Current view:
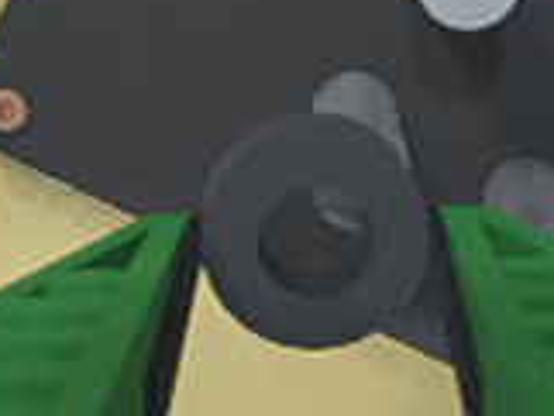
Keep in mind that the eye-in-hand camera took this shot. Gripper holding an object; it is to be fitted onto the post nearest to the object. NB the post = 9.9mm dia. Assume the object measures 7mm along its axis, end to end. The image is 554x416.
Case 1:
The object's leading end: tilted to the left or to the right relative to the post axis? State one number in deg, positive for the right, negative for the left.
-3
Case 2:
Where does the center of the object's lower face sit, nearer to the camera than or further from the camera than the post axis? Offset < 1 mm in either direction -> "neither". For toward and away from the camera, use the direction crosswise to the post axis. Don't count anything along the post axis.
Further
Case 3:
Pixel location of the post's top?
(361, 183)
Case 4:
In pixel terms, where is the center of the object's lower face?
(312, 217)
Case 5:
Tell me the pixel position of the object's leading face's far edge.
(317, 320)
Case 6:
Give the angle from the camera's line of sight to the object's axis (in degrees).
18°
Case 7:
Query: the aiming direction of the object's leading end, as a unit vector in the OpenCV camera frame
[-0.03, -0.19, 0.98]
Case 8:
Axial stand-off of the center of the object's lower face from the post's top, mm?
5.7 mm
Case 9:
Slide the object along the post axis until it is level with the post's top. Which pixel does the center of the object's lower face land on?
(312, 198)
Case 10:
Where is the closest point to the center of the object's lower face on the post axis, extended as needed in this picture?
(363, 200)
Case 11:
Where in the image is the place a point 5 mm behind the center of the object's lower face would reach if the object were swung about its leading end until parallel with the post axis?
(312, 234)
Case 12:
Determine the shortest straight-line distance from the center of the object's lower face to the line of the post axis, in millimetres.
5.0 mm
